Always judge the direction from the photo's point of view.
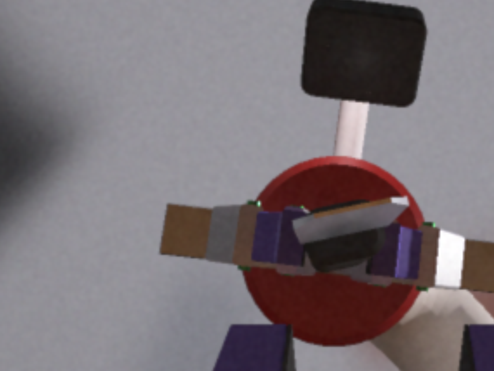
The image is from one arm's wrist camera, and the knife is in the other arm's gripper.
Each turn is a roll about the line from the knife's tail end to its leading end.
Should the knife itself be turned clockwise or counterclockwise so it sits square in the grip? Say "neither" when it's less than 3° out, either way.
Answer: clockwise
